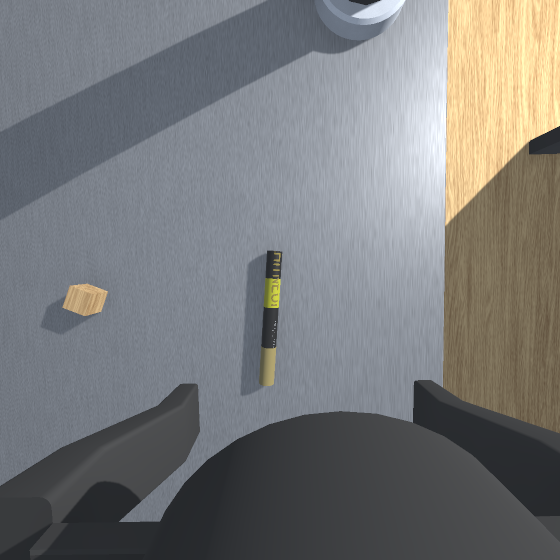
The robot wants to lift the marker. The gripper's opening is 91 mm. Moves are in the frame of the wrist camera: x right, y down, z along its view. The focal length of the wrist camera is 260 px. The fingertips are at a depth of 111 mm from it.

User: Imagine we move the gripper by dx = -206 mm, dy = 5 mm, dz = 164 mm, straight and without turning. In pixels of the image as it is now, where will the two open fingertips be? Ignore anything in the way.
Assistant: (51, 336) and (138, 335)

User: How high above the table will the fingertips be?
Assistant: 9 mm

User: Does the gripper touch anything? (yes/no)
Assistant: no

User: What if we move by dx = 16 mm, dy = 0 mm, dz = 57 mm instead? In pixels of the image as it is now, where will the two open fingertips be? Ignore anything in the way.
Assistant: (250, 364) and (392, 362)

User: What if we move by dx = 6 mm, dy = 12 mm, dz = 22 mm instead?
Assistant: (223, 410) and (402, 407)

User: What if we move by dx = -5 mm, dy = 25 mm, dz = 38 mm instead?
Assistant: (211, 419) and (370, 416)

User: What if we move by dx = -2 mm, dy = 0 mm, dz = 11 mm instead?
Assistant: (202, 397) and (397, 394)

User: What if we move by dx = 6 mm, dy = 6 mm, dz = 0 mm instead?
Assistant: (213, 422) and (428, 419)

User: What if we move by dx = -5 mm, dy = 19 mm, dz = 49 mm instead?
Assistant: (215, 399) and (364, 397)
